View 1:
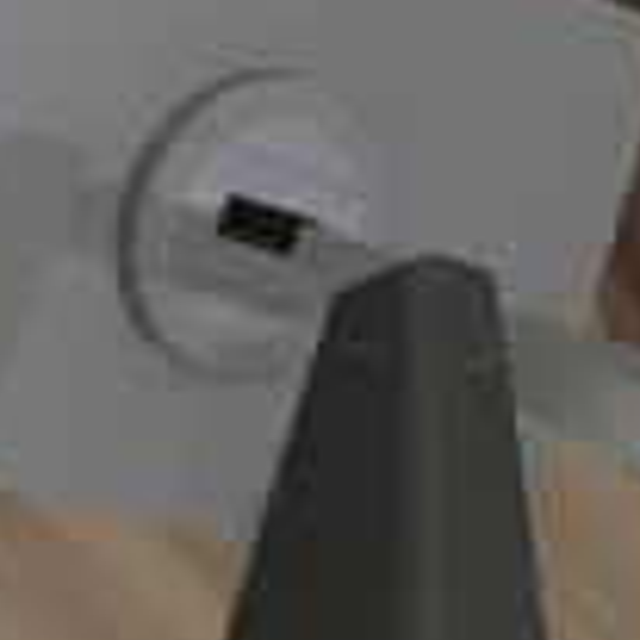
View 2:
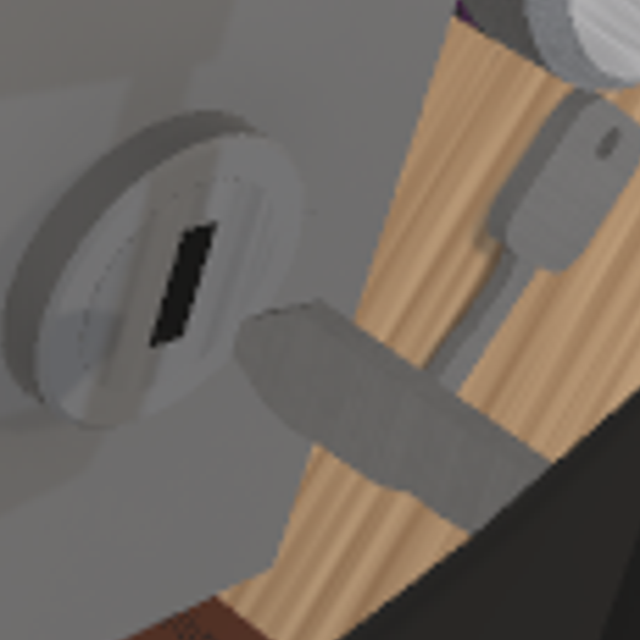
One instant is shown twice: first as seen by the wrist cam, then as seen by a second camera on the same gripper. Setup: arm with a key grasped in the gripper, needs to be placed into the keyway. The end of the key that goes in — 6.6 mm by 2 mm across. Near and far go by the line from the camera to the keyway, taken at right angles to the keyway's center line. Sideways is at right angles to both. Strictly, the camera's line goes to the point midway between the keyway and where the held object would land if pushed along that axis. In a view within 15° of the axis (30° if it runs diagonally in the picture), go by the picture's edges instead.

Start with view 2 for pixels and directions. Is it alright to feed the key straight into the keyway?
Yes. It's lined up and straight, so guide it straight in.
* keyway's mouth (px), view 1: (270, 228)
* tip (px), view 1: (315, 245)
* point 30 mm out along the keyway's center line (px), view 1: (570, 372)
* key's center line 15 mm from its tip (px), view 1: (460, 314)
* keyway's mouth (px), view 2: (182, 284)
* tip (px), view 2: (250, 331)
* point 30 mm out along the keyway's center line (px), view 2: (618, 599)
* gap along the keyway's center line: 5.0 mm
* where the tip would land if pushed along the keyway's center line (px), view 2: (185, 284)
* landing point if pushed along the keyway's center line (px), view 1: (273, 225)
